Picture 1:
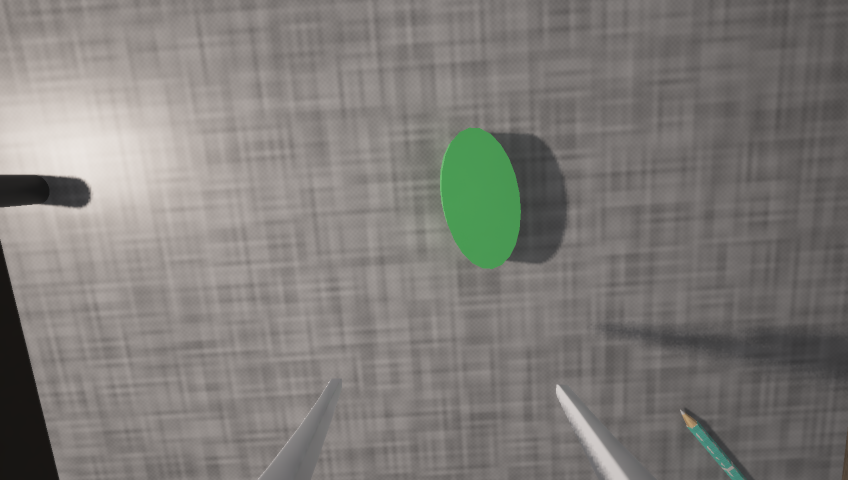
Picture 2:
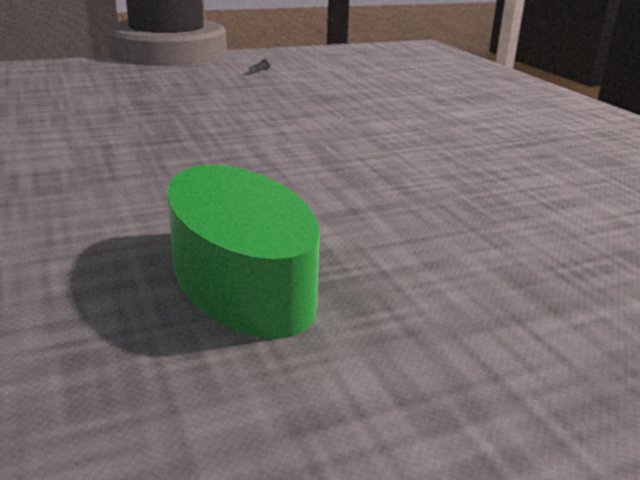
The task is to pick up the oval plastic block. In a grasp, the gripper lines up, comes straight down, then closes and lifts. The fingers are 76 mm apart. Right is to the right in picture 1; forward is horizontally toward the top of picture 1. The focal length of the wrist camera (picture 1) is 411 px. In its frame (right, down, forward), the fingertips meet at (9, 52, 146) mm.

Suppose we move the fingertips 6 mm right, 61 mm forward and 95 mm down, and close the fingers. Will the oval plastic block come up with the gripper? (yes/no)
yes
